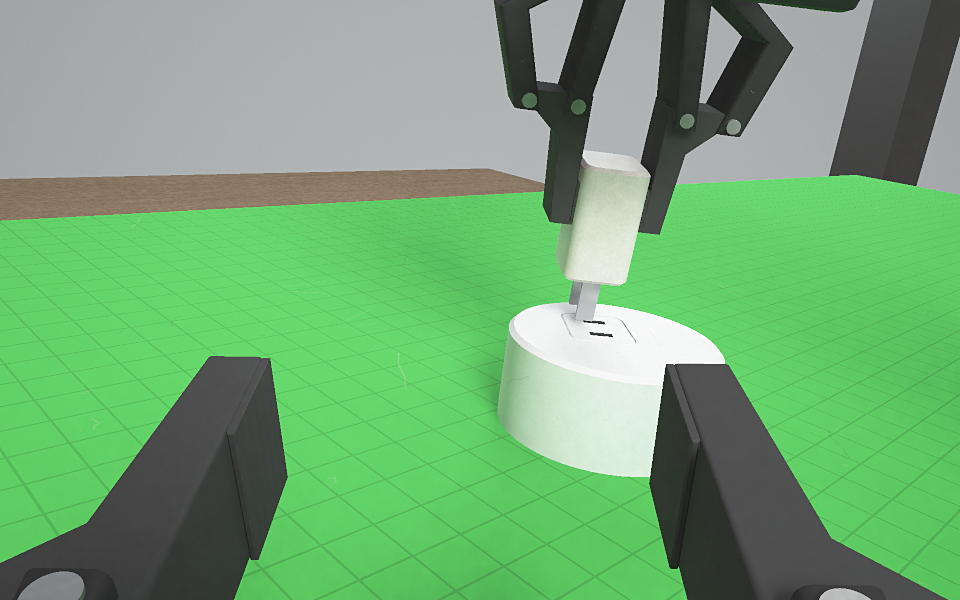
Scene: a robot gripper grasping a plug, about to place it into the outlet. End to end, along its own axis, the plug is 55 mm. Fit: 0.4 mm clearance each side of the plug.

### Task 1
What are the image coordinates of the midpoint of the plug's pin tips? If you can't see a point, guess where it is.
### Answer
x=580, y=312
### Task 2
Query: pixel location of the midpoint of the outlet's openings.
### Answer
x=597, y=328
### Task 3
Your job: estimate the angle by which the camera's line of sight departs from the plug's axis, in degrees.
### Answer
66.8
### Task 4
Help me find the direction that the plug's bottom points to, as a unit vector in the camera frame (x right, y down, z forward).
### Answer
[-0.14, 0.90, 0.41]
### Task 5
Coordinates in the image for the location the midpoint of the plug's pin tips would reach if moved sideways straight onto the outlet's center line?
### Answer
x=598, y=322
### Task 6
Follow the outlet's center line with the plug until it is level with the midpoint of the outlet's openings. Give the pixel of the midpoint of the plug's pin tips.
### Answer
x=579, y=317
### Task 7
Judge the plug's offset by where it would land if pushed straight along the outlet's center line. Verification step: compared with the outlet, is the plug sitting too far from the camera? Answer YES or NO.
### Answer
YES
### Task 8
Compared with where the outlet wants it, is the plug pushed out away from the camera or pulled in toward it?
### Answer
Pushed out
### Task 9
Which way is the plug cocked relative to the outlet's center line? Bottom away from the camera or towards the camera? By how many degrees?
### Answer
5.9° away
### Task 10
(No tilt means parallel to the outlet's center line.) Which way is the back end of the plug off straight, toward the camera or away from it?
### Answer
Toward the camera, by 5.9°.
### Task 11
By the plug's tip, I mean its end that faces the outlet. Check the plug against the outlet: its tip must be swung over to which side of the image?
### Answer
Right
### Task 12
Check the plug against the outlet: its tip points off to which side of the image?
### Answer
Left
